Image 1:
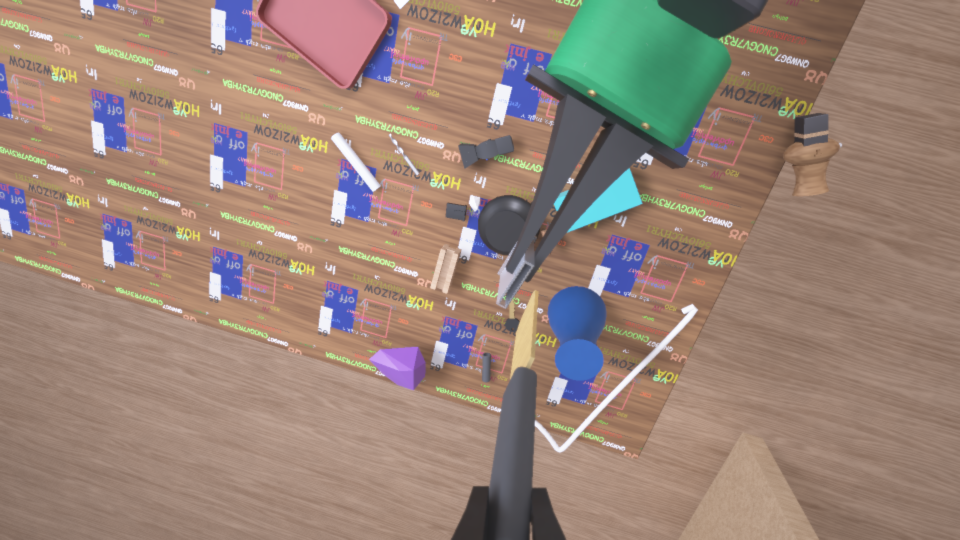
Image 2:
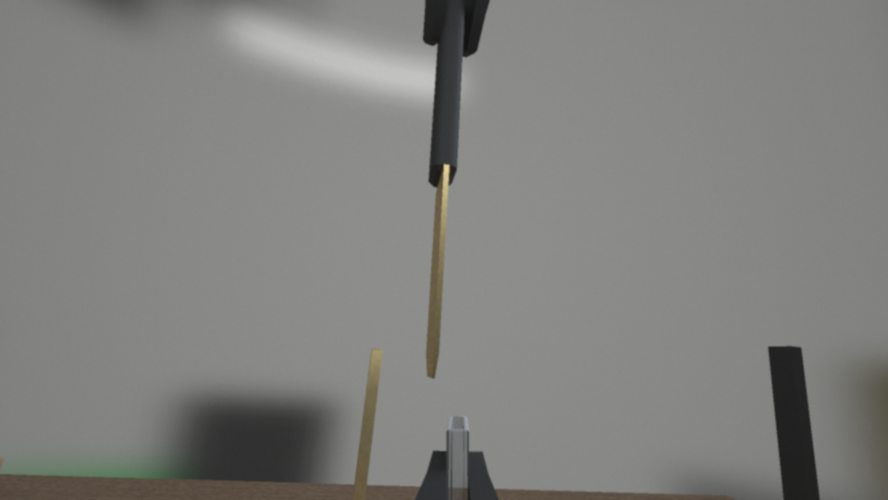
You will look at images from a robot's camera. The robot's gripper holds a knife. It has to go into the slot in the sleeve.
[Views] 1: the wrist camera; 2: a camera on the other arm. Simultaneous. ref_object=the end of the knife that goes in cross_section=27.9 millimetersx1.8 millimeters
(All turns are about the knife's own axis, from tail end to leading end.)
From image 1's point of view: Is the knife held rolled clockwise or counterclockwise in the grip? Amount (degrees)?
clockwise, 21°
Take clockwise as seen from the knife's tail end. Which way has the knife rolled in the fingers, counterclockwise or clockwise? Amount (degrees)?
clockwise, 21°
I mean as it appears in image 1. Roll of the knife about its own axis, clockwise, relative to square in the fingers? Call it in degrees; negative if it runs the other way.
21
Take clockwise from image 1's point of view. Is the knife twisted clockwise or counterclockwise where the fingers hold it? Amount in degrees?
clockwise, 21°
